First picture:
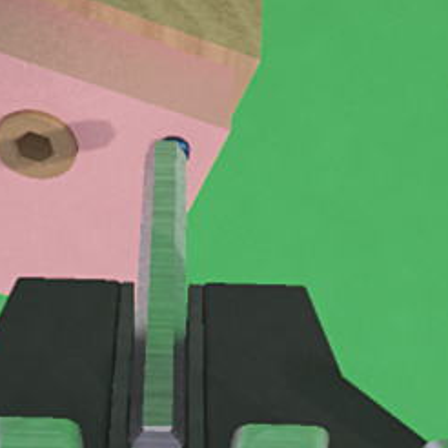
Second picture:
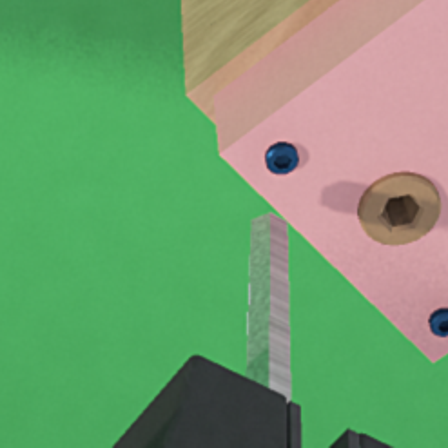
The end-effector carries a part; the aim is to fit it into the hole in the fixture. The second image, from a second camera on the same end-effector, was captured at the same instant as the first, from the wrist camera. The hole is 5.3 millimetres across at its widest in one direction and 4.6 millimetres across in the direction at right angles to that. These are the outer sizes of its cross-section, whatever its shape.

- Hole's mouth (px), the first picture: [34, 149]
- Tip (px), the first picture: [165, 154]
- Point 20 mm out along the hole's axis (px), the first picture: [2, 262]
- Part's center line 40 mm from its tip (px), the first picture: [157, 417]
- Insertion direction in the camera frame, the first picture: [0.09, -0.74, 0.67]
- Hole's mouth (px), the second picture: [401, 213]
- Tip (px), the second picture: [268, 226]
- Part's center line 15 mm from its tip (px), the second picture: [268, 331]
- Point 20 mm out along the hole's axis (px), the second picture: [447, 336]
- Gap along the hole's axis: 6.0 mm
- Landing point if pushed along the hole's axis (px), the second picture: [263, 194]
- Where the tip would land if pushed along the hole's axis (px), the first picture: [169, 122]

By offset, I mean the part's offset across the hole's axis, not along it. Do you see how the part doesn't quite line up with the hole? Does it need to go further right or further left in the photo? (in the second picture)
It needs to go further right.

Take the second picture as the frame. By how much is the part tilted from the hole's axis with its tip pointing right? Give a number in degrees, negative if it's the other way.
7

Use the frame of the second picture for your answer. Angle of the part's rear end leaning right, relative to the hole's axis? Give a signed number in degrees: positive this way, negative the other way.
-7

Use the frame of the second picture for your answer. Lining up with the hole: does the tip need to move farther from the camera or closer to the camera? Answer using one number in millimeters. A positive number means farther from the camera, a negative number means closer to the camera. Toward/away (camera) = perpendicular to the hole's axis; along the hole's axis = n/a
8.7

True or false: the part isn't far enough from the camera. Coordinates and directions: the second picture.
True

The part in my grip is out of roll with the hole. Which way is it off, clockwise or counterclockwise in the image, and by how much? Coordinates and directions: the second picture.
Counterclockwise, by 18°.

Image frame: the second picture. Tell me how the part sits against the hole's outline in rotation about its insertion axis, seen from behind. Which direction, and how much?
Counterclockwise, 18 degrees

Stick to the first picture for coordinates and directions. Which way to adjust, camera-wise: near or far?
Far.

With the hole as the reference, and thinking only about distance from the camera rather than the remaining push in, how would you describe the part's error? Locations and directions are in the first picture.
Closer to the camera than the target
